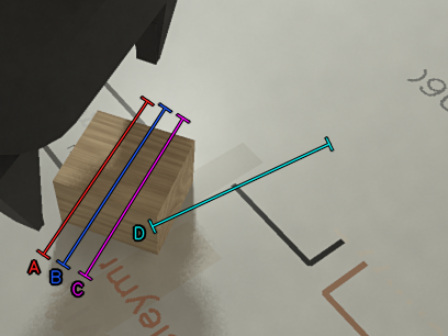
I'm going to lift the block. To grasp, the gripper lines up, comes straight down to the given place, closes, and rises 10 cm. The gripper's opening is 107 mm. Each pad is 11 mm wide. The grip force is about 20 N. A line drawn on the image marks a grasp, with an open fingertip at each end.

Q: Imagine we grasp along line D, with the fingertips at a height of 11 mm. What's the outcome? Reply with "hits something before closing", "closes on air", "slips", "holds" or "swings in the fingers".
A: hits something before closing
